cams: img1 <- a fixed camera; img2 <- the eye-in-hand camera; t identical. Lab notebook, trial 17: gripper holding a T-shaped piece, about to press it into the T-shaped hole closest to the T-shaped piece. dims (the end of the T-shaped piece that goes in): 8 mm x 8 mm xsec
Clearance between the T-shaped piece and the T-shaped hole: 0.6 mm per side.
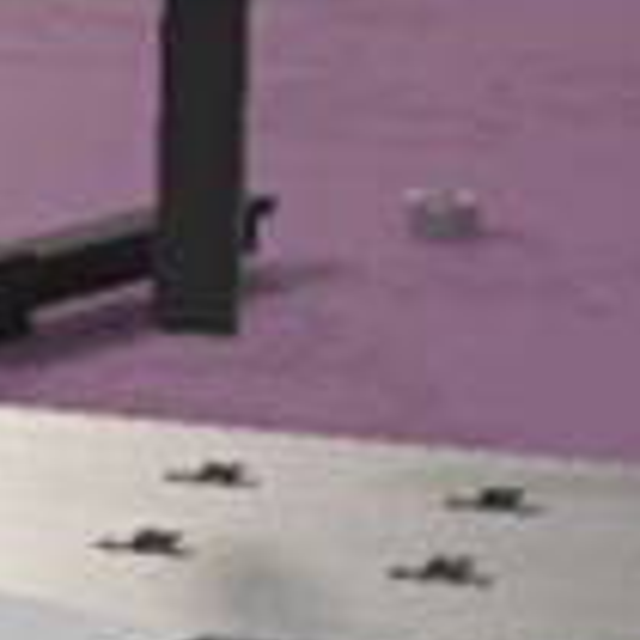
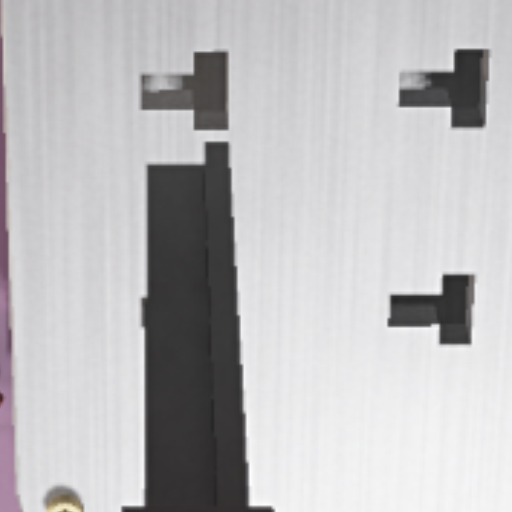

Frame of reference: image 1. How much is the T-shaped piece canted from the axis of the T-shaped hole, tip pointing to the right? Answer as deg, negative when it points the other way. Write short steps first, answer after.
Tip at x=202, y=327
30 mm back along its center line: x=212, y=9
If it were straight, that would be at x=214, y=10
The difference has a component of 2.4 px to the left
At about 10.85 px/mm, that's 2.4 / 10.85 = 0.2 mm
Its back end leans asin(0.2 / 30) = 0° that way
=> 0
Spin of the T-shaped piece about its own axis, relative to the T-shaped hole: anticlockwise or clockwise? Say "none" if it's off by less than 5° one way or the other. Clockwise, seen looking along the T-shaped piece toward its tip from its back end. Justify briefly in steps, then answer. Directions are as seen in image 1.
Across its tip, its midline runs from x=160, y=324 to x=243, y=331
Matched to the T-shaped hole, that would run from x=160, y=324 to x=243, y=331
So it's rolled about 0°
=> none
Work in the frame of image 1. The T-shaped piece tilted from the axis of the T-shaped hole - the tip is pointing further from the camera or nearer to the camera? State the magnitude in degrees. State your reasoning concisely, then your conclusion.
If it were straight, the T-shaped piece would be seen about 78° from end-on
It's seen about 79° from end-on
Its back end leans 79 - 78 = 1° further from the camera, so its tip points nearer to the camera
=> 1° nearer
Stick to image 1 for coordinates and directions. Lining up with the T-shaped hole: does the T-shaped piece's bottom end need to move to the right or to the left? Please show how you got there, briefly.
Tip at x=202, y=327, T-shaped hole at x=218, y=473
Gap along the axis ≈ 13.9 mm
Pushed straight in, it lands at x=196, y=471
Its miss has a component of 22.1 px to the left
Scale that way ≈ 10.63 px/mm
Offset = 22.1 / 10.63 = 2.1 mm
=> right
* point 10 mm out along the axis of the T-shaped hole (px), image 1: x=222, y=370
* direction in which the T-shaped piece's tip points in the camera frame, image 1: [-0.02, 0.98, 0.21]
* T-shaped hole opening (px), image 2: x=184, y=91
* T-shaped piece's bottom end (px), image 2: x=187, y=177
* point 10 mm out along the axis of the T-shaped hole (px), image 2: x=187, y=138
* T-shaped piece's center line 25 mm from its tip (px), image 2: x=191, y=323
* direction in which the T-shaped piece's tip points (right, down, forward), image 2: [0.00, -0.40, 0.91]
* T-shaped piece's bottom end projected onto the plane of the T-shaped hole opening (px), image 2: x=183, y=109
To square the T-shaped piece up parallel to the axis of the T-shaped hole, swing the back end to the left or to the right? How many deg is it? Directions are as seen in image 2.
1° right
